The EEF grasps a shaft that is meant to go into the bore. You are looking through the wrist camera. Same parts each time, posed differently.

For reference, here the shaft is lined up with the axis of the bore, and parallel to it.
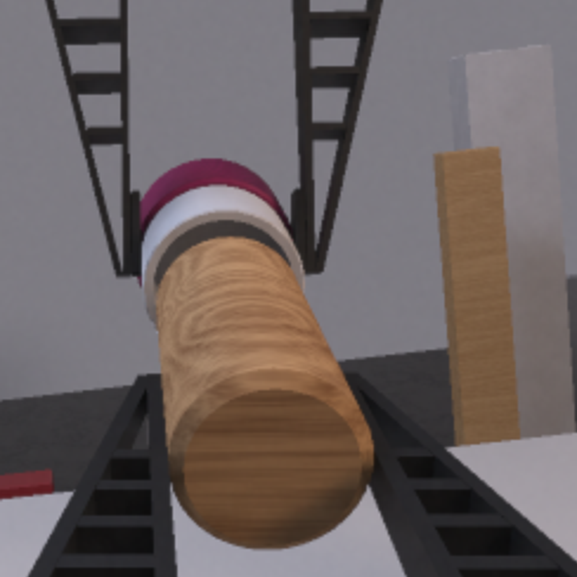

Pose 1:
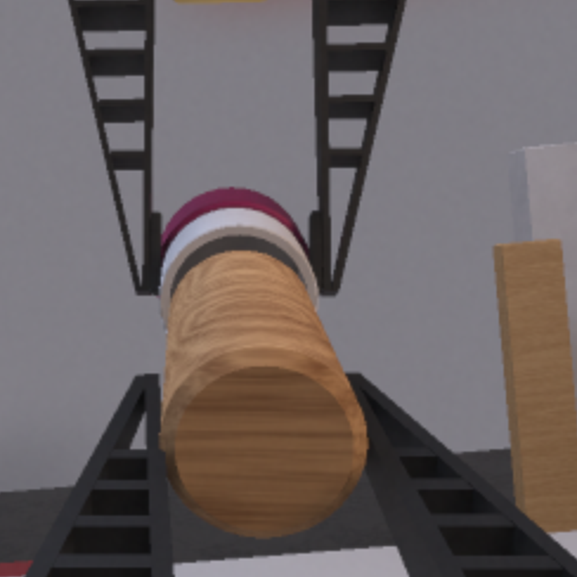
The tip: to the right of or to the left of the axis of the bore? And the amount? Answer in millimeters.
0.3 mm left
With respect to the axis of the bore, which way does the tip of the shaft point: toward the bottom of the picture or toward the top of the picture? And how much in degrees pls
0 deg
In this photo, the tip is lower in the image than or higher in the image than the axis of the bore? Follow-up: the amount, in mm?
0.1 mm higher
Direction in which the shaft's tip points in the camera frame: [0.11, -0.24, 0.96]

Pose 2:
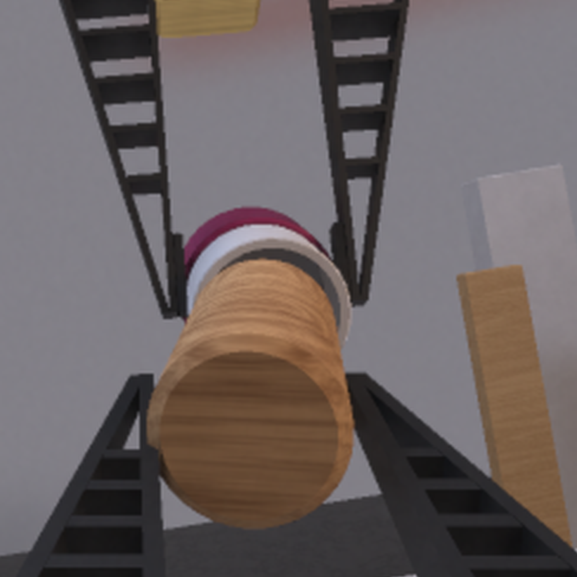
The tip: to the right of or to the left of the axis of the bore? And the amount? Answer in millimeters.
2.9 mm left
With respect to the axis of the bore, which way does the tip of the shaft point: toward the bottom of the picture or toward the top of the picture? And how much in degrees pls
0 deg
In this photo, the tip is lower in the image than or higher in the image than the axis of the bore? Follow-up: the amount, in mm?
0.0 mm
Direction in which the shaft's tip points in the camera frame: [0.20, -0.19, 0.96]

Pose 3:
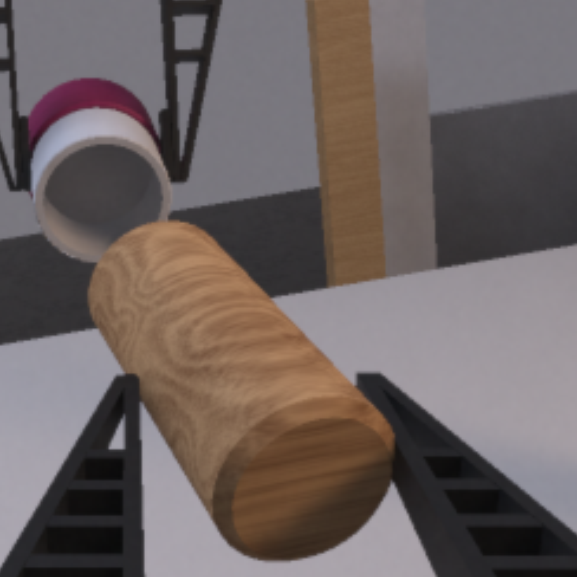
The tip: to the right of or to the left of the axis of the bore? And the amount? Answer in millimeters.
5.8 mm right
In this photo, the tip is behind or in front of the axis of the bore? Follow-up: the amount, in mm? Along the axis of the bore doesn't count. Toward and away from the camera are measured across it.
2.0 mm in front
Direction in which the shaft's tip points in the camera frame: [-0.26, -0.43, 0.86]

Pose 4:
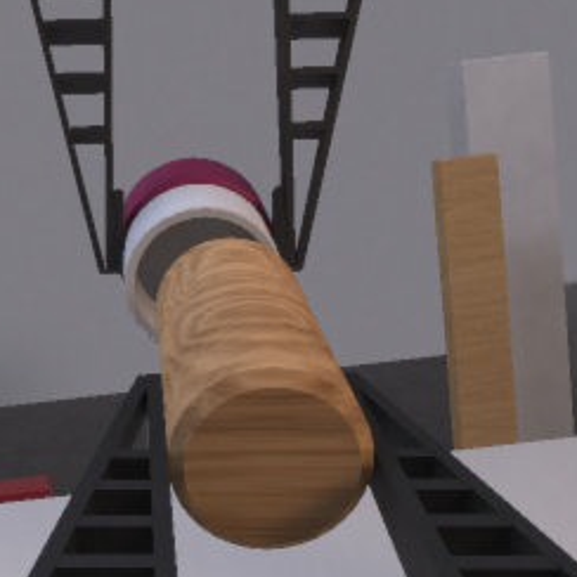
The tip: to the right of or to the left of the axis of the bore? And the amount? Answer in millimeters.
3.5 mm right
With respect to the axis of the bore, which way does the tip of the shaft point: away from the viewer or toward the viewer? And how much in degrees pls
0 deg
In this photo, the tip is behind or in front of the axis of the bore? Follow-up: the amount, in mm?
1.0 mm behind
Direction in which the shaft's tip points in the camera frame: [0.05, -0.32, 0.95]

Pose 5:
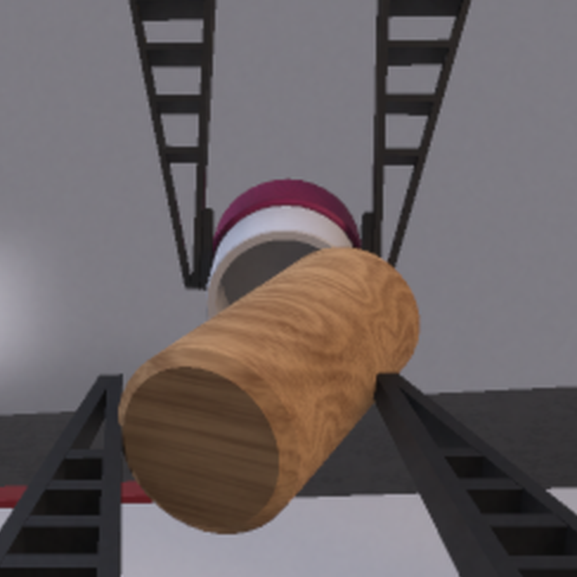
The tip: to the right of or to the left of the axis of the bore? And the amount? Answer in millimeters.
12.1 mm right
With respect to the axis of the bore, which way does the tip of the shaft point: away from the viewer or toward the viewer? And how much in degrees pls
3 deg away
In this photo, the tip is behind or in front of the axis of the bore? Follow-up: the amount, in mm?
3.7 mm in front
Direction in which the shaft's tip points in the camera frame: [0.53, -0.26, 0.81]
